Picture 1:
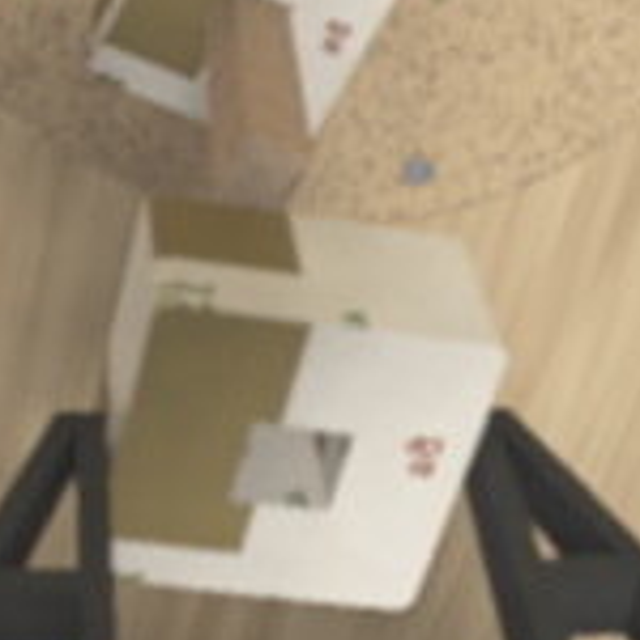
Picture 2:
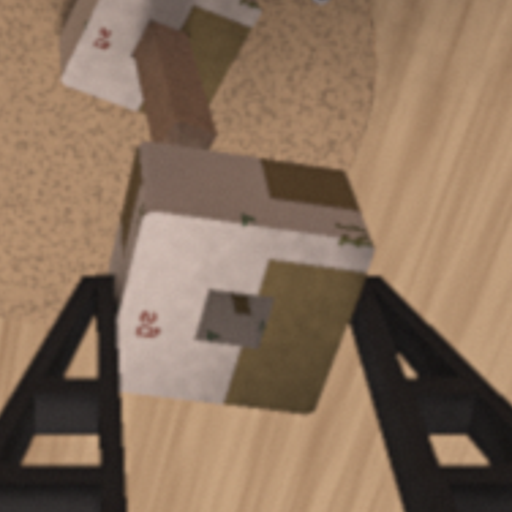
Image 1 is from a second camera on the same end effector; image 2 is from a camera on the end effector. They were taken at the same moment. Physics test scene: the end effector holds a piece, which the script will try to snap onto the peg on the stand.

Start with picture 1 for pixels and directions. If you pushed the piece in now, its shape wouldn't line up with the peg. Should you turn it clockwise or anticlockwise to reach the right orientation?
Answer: Turn it clockwise.

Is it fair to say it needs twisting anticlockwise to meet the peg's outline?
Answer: No

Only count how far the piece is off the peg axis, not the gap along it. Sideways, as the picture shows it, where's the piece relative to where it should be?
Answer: Too far left

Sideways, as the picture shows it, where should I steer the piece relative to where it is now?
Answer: Further right

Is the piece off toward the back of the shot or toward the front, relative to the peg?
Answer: Toward the back

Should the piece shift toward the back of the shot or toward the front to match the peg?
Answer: Toward the front

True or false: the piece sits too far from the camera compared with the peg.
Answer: True

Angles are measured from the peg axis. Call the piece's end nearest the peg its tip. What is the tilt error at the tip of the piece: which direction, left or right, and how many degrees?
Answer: Left, 3°

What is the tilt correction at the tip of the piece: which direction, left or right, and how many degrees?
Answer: Right, 3°

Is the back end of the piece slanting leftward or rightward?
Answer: It slants rightward.

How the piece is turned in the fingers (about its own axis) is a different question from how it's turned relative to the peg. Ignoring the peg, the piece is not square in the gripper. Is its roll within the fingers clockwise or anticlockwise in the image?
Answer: Clockwise

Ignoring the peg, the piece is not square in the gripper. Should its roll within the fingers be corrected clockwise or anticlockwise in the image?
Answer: Anticlockwise
